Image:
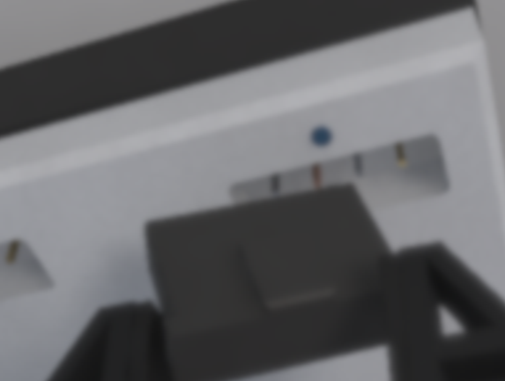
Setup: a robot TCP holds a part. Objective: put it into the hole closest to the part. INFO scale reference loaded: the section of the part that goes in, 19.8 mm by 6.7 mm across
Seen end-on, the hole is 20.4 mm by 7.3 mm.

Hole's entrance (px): (339, 189)
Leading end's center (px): (251, 226)
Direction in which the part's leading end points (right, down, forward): [-0.31, -0.70, 0.65]
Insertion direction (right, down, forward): [-0.02, -0.71, 0.71]
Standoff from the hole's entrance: 4.5 mm
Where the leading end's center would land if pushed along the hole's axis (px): (251, 195)
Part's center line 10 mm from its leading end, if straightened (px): (249, 303)
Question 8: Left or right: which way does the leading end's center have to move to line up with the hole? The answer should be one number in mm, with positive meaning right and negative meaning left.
+8.4
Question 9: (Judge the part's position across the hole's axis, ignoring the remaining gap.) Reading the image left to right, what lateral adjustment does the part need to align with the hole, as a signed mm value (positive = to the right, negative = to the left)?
+8.4 mm
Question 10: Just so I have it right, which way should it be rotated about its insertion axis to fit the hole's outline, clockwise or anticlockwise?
Anticlockwise
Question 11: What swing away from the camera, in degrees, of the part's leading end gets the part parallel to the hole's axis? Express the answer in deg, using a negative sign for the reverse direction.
+3
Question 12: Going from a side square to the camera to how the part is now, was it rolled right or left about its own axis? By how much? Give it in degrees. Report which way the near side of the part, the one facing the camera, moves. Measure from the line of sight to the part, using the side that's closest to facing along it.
Right, 17°
